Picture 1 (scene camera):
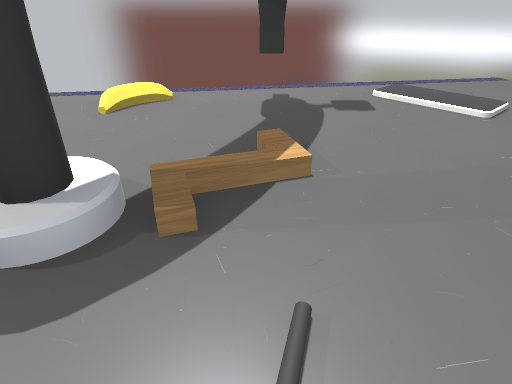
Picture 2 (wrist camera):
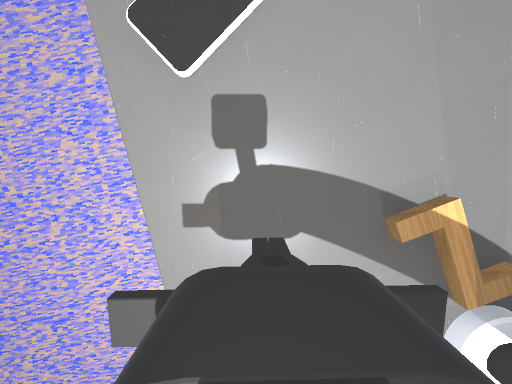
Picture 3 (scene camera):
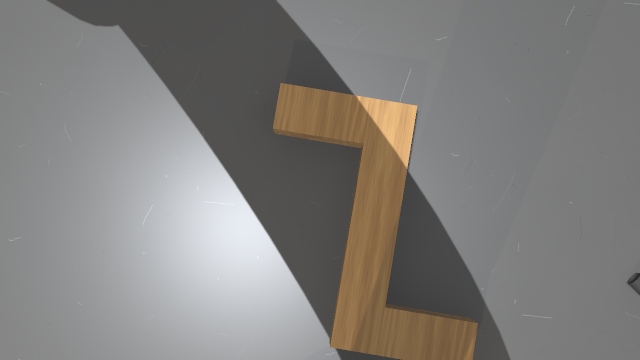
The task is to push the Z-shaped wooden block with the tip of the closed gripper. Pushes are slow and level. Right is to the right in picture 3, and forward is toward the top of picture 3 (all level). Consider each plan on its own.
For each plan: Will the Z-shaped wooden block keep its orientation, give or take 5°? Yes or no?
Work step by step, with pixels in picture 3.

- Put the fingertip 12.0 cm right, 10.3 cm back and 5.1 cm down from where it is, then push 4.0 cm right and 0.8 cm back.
Center of mass: (372, 224)
Path: (308, 195) to (399, 214)
Looking along the push, its line passes 0.7 cm left of the center of mass.
Pushing on the left turns it clockwise.
Answer: No

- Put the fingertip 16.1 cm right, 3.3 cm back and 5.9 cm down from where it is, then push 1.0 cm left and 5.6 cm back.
Center of mass: (372, 224)
Path: (398, 44) to (378, 165)
Looking along the push, its line passes 0.2 cm right of the center of mass.
That leaves almost no lever to turn it.
Answer: Yes

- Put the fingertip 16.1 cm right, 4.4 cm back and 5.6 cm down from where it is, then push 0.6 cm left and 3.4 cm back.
Center of mass: (372, 224)
Path: (397, 66) to (385, 140)
The line of the push goes through the center of mass.
That leaves almost no lever to turn it.
Answer: Yes

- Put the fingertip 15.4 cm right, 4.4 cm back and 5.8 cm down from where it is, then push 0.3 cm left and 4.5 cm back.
Center of mass: (372, 224)
Path: (383, 67) to (377, 165)
Looking along the push, its line passes 0.1 cm left of the center of mass.
That leaves almost no lever to turn it.
Answer: Yes
